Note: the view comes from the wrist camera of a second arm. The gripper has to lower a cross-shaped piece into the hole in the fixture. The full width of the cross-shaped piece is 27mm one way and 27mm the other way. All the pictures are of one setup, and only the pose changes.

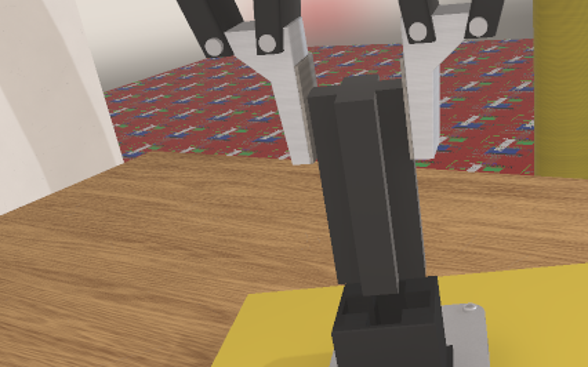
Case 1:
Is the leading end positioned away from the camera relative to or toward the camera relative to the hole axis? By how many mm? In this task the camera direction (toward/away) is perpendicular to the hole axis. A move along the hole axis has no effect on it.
3.4 mm away
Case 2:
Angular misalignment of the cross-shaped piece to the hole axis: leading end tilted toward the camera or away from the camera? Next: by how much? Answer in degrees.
2 degrees away
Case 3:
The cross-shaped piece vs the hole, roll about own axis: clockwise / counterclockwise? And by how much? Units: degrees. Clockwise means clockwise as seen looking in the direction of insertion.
2 degrees counterclockwise
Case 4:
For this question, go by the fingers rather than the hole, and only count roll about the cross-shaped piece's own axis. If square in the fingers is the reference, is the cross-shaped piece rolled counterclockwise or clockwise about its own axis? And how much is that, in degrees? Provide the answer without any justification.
8 degrees counterclockwise
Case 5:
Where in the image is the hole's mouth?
(386, 302)

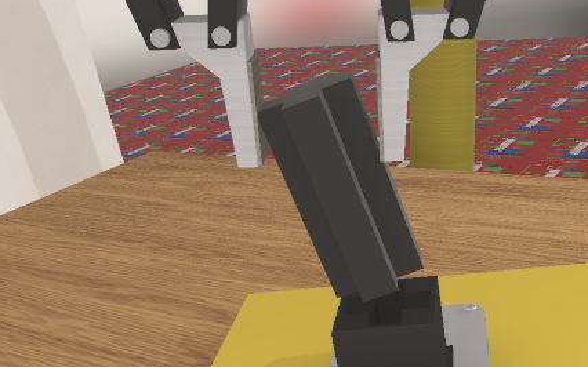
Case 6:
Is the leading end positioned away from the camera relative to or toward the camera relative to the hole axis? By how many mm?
5.5 mm toward
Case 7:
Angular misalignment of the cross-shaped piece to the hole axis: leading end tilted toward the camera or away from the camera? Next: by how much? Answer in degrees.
1 degree toward
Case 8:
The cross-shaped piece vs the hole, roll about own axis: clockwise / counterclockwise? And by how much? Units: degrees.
6 degrees counterclockwise
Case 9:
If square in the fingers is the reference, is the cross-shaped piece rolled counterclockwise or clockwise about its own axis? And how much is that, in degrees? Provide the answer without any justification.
0 degrees
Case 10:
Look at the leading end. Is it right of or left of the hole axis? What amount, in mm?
0.8 mm left
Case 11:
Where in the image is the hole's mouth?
(386, 302)

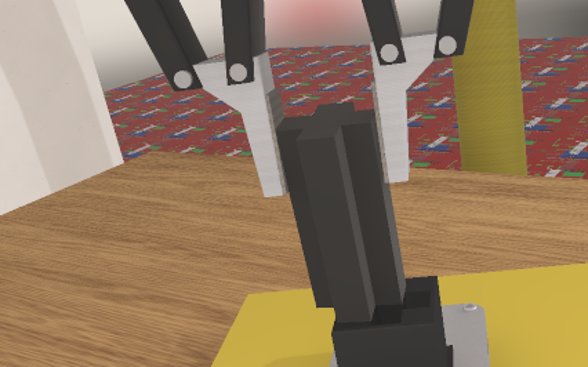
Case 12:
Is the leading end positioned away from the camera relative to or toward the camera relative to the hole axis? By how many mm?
2.3 mm away
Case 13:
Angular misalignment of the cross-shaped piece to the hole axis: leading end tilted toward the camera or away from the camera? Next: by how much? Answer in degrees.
5 degrees away
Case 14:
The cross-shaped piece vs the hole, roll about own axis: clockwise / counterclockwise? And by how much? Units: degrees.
5 degrees clockwise
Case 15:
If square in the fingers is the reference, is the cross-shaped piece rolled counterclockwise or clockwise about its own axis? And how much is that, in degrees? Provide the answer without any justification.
7 degrees clockwise
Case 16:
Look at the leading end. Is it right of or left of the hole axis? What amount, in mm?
7.4 mm left
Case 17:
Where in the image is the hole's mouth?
(386, 302)

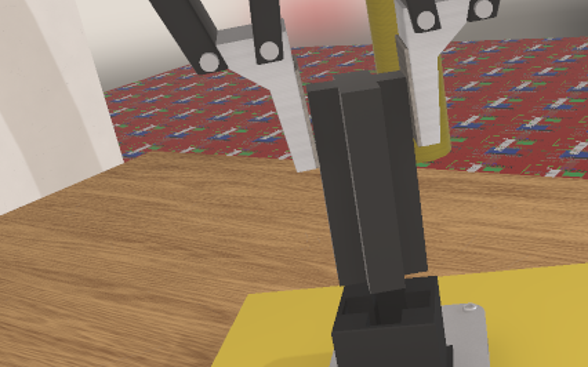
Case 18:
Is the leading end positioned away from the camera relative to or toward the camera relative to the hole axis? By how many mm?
0.0 mm
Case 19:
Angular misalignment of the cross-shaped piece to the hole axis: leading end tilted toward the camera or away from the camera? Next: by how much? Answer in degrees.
0 degrees
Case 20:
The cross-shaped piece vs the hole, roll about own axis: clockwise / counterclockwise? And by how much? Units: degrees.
13 degrees counterclockwise
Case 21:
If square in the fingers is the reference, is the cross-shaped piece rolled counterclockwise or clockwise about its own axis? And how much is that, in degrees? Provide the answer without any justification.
0 degrees
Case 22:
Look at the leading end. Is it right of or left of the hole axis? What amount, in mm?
0.0 mm
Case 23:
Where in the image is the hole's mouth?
(386, 302)

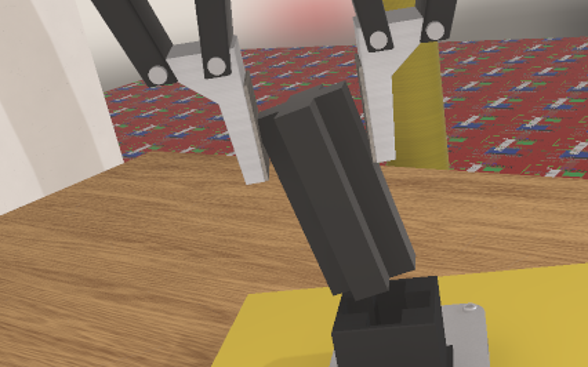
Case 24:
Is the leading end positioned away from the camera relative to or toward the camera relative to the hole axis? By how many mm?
3.5 mm away
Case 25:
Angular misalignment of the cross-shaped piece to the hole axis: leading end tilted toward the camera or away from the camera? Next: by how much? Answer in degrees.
2 degrees toward
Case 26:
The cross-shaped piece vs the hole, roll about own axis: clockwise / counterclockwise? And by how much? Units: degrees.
2 degrees counterclockwise
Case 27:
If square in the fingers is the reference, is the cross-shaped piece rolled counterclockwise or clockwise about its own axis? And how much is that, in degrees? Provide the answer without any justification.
9 degrees clockwise
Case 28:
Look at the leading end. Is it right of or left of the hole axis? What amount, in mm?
2.3 mm left
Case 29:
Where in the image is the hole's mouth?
(386, 302)

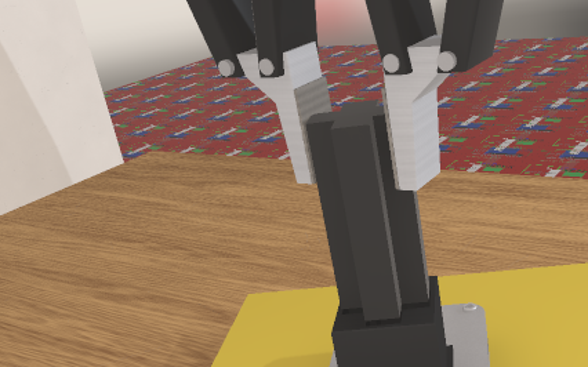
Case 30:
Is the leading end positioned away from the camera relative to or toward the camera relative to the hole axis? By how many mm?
0.1 mm toward
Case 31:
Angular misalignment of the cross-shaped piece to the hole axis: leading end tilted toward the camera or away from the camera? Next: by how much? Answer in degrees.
0 degrees
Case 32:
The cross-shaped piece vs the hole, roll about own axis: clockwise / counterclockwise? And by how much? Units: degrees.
0 degrees
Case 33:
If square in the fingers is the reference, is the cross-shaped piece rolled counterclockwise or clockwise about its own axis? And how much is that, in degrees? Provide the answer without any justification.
25 degrees counterclockwise
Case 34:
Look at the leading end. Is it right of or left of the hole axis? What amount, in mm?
0.0 mm
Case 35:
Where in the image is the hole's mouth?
(386, 302)

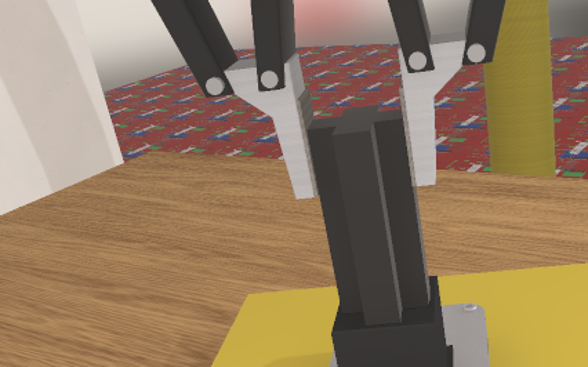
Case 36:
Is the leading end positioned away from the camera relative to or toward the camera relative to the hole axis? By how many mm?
0.0 mm
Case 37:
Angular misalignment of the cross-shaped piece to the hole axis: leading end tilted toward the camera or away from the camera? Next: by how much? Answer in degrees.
0 degrees
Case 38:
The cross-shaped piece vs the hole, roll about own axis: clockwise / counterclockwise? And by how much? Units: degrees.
0 degrees
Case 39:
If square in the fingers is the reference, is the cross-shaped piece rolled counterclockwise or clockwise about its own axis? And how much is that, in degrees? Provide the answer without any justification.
0 degrees
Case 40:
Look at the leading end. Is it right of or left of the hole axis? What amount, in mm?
0.0 mm
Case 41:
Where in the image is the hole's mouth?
(386, 302)

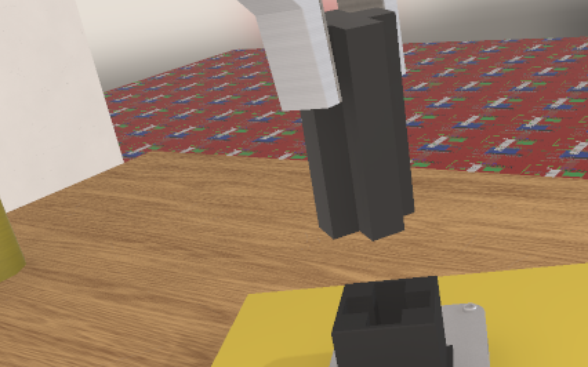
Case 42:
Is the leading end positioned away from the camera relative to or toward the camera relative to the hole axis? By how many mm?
0.8 mm away
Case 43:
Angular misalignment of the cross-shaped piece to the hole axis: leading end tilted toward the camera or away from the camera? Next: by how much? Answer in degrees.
4 degrees away
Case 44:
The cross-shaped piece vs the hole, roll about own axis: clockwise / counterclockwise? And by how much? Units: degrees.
33 degrees counterclockwise
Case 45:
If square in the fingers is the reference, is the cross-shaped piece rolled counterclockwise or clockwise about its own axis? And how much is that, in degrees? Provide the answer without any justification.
31 degrees clockwise
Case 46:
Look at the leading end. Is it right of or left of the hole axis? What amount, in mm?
1.8 mm left
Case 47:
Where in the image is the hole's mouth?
(386, 302)
